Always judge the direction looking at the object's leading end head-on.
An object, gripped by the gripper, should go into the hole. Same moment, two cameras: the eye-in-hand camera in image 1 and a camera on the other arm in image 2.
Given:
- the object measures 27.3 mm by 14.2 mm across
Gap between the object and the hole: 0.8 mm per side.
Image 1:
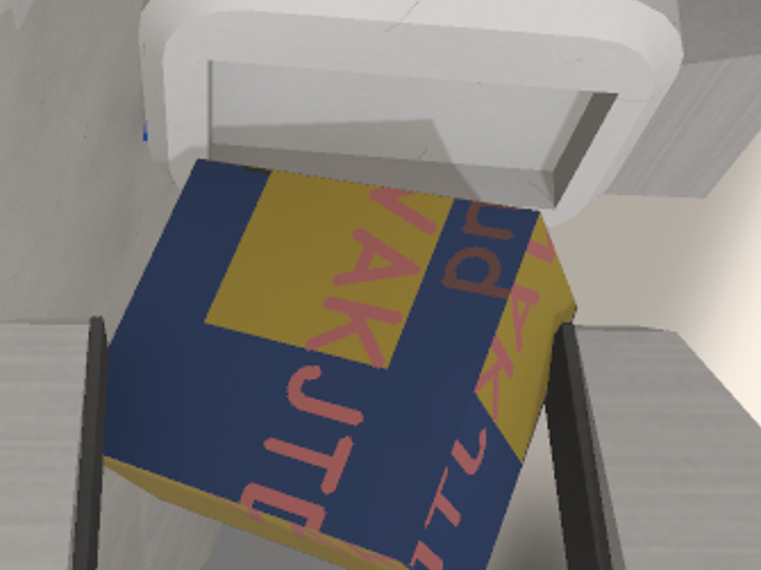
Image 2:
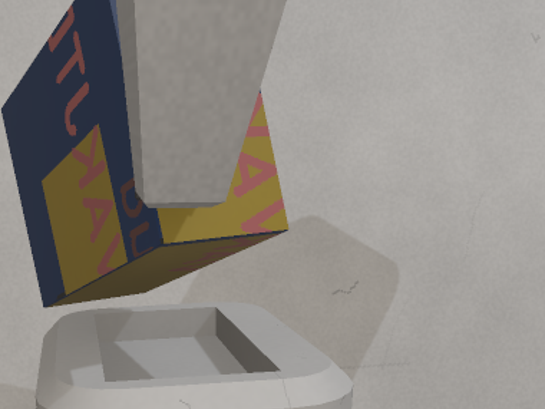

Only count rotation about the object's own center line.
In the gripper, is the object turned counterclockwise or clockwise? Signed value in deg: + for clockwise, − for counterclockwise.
28

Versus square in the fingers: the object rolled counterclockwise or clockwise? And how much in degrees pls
clockwise, 28°
